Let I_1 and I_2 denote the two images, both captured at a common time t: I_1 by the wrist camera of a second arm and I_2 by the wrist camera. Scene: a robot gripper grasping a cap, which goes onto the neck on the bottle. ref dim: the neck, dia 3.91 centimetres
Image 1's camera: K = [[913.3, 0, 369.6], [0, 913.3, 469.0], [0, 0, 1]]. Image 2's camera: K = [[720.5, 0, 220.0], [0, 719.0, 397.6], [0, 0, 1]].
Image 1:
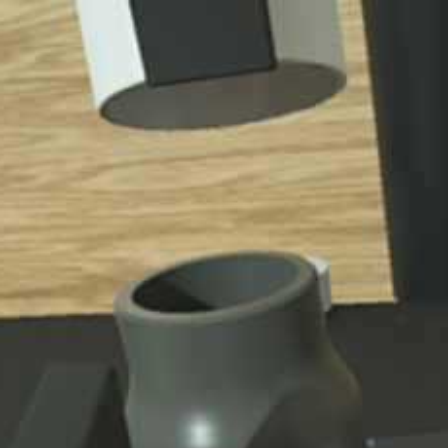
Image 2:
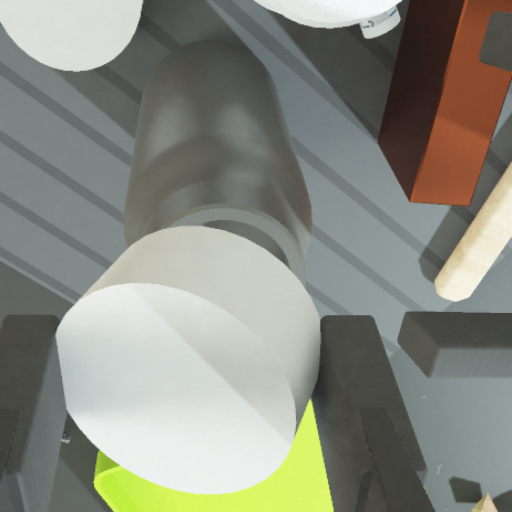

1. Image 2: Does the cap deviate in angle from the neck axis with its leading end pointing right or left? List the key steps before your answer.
Leading end at [210, 333]
20 mm back along its center line: [171, 396]
If it were straight, that would be at [213, 401]
The difference has a component of 42.1 px left
At about 5.91 px/mm, that's 42.1 / 5.91 = 7.1 mm
Its tail end leans asin(7.1 / 20) = 21° that way, so its leading end points right
So: Right

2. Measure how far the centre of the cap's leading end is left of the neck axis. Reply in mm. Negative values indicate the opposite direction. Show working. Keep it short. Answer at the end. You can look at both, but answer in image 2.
Leading end at [210, 333], neck at [221, 284]
Gap along the axis ≈ 31.1 mm
Pushed straight on, it lands at [207, 254]
Its miss has a component of 12.8 px left
Scale that way ≈ 4.42 px/mm
Offset = 12.8 / 4.42 = 2.9 mm
So: +2.9

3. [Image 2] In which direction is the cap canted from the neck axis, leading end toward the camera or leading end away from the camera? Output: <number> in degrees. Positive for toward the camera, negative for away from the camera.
-2

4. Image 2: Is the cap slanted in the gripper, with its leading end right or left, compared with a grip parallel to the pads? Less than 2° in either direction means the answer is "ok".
Right

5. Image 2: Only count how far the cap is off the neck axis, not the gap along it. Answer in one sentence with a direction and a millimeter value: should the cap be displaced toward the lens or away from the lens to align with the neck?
It should be displaced 8.0 mm away from the lens.

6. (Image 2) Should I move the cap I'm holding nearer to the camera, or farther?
I should move it farther.

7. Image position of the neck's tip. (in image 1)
[215, 281]

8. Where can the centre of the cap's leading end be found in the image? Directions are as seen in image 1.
[225, 99]

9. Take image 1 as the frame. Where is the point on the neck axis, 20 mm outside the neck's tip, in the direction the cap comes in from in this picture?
[193, 174]

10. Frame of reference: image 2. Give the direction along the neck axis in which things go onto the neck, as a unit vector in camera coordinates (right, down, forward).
[-0.03, -0.64, 0.77]

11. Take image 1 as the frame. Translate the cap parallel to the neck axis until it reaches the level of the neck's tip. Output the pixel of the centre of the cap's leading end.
[255, 270]
